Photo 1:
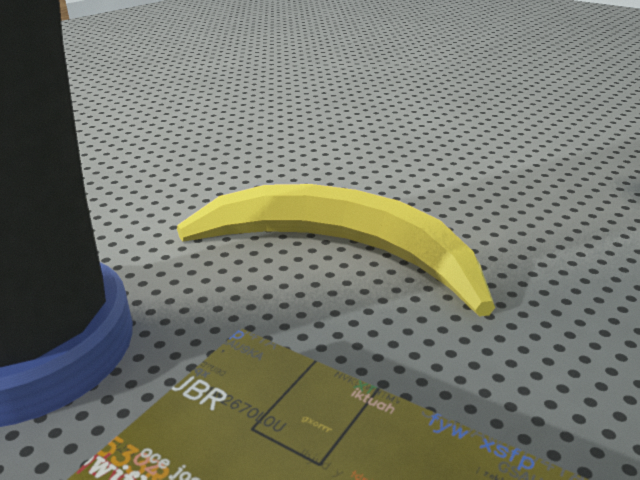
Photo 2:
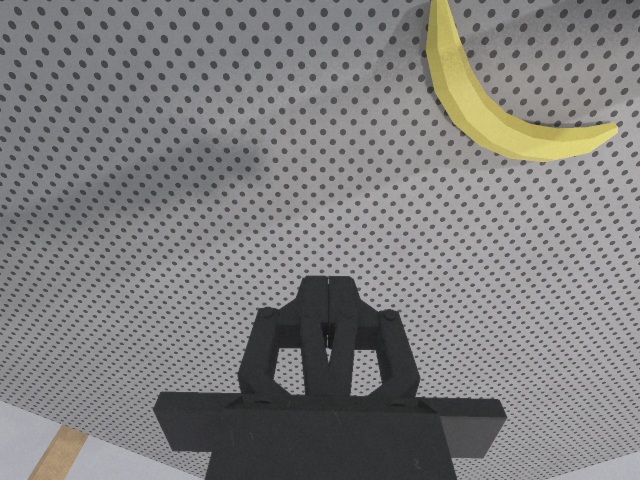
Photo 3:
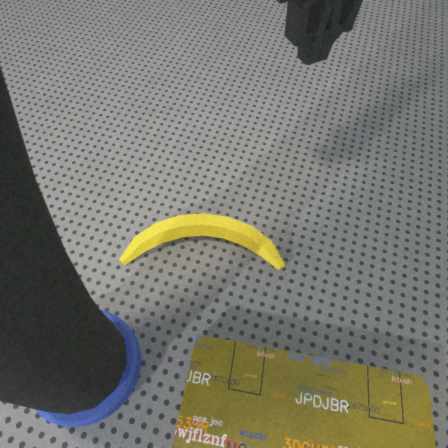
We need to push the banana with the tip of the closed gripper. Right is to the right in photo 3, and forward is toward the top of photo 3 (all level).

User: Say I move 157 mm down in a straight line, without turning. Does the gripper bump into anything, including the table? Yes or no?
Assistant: Yes
